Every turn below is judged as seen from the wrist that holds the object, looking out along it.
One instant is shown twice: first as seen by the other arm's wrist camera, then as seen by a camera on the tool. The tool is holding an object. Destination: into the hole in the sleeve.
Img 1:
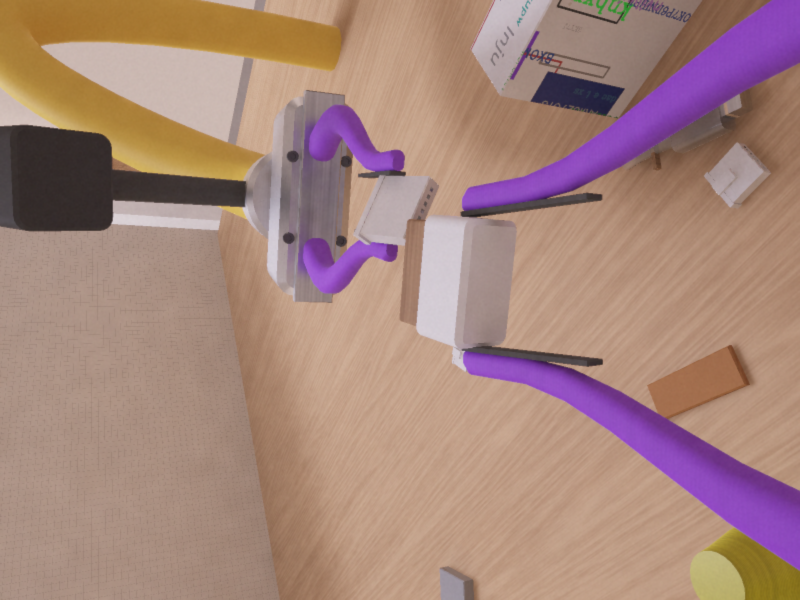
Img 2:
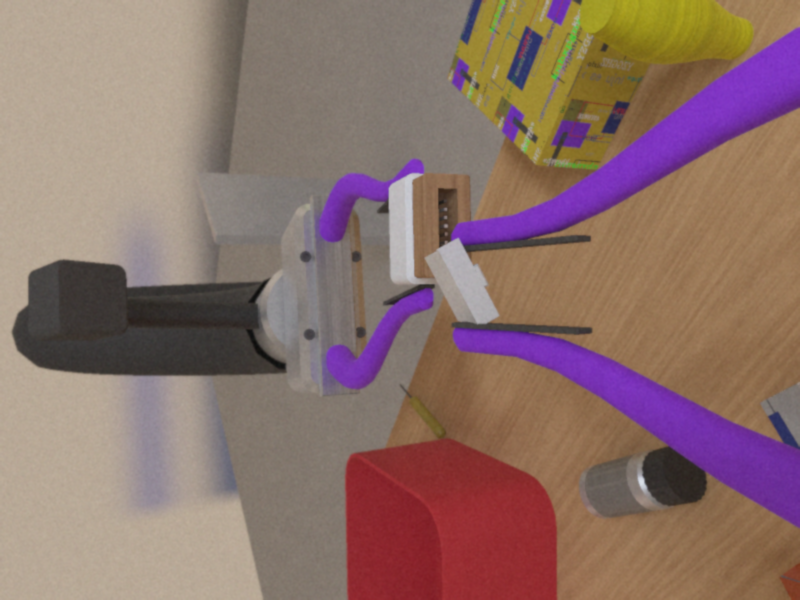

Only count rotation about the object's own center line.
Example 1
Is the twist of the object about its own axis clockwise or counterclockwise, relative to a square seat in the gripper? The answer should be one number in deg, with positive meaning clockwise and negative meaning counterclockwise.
-27
